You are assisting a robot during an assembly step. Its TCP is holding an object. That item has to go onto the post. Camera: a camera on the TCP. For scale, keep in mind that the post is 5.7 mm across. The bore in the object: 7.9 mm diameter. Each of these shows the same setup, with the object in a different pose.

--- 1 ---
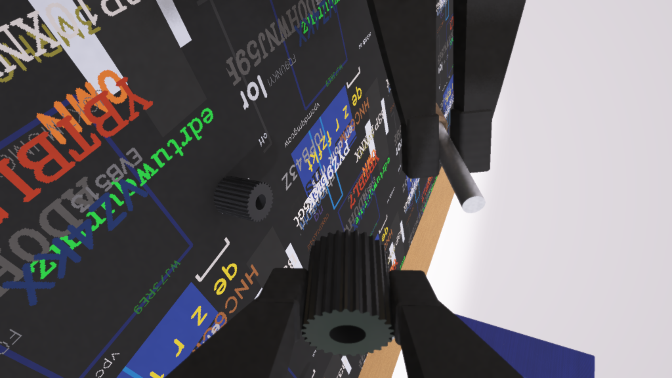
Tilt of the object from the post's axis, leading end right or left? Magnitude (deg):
right, 6 degrees
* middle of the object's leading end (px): (348, 255)
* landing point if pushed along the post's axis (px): (347, 246)
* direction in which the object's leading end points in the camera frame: [0.03, -0.65, 0.76]
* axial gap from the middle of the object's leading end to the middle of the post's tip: 3 mm

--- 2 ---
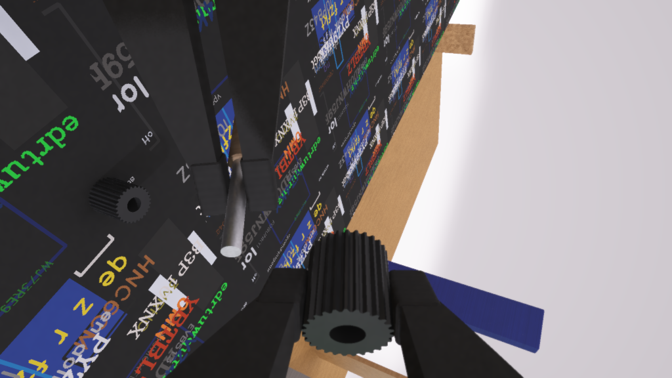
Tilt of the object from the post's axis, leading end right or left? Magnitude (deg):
right, 8 degrees
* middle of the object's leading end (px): (348, 255)
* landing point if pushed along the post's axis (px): (344, 229)
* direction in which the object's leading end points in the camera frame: [0.03, -0.65, 0.76]
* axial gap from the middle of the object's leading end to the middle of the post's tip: 8 mm

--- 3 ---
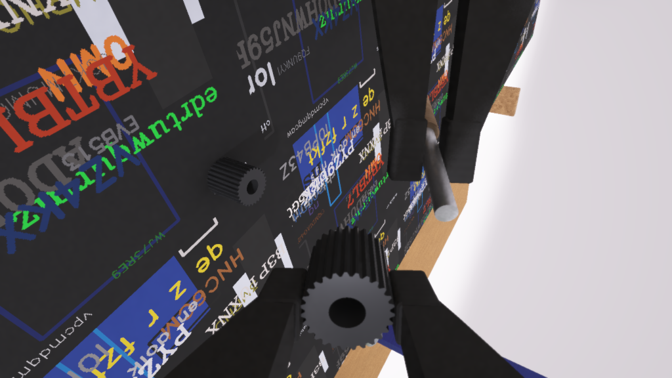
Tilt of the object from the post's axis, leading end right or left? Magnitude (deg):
left, 3 degrees
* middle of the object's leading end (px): (348, 259)
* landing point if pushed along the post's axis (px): (348, 249)
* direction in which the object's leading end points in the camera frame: [0.04, -0.35, 0.94]
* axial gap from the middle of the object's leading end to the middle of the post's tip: 4 mm
